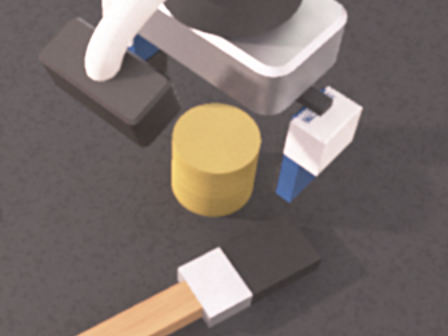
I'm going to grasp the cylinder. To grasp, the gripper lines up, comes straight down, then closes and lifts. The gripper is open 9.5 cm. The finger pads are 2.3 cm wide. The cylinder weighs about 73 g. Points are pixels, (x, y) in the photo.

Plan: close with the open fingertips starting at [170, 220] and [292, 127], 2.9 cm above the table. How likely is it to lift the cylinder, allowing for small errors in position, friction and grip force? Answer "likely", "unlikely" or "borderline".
likely
